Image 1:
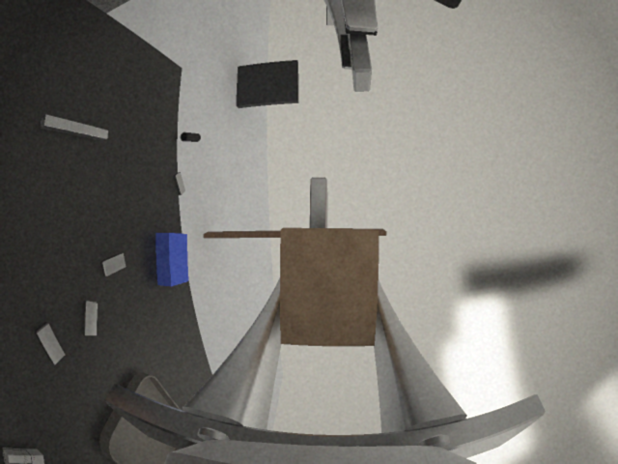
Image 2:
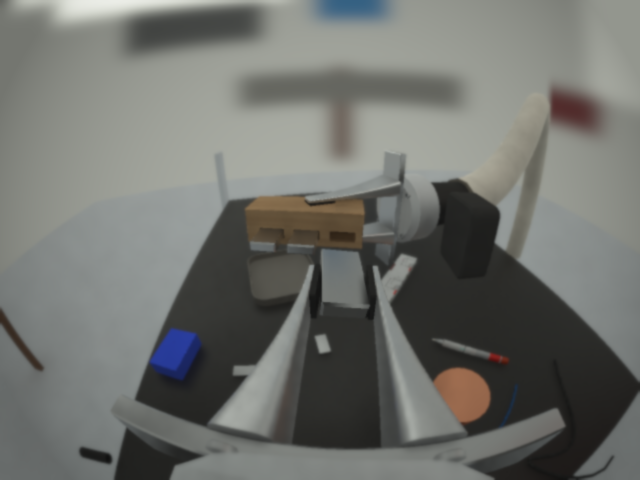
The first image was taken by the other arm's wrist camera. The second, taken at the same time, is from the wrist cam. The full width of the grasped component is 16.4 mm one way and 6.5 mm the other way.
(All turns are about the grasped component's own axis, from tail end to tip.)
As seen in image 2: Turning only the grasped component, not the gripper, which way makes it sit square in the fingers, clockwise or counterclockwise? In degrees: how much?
Counterclockwise, 8 degrees
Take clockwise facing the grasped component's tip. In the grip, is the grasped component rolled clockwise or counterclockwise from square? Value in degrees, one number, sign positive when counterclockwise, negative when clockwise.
+8
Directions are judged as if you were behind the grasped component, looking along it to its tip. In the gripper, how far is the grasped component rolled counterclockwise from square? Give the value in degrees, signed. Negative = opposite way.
-8
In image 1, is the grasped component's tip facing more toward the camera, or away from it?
Toward
